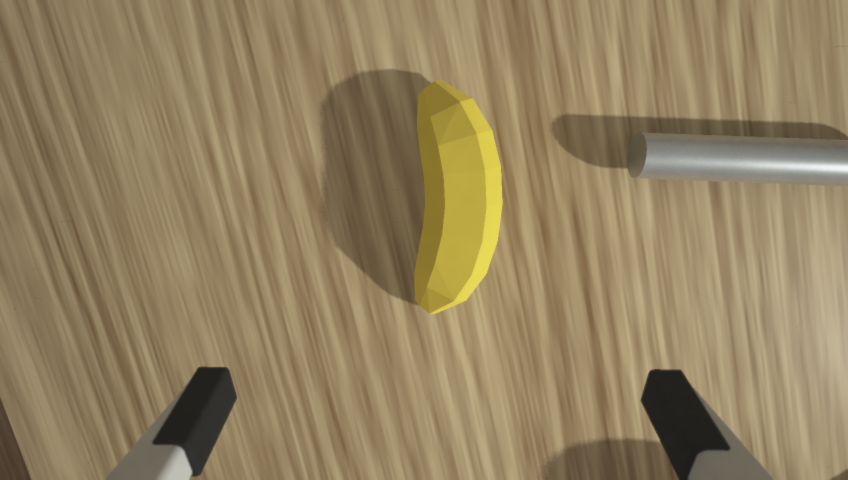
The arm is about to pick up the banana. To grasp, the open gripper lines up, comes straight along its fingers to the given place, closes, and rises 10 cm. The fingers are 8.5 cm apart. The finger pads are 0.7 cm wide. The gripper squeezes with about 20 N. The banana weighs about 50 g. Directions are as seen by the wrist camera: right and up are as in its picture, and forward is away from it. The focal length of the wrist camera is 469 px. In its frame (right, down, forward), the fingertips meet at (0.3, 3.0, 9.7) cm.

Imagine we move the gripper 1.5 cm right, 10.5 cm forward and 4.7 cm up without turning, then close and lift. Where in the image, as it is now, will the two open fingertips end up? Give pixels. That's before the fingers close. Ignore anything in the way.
(367, 200) and (564, 200)

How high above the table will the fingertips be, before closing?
1.1 cm

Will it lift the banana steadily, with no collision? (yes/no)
yes

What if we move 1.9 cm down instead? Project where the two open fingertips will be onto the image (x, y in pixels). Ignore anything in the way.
(234, 472) and (643, 476)
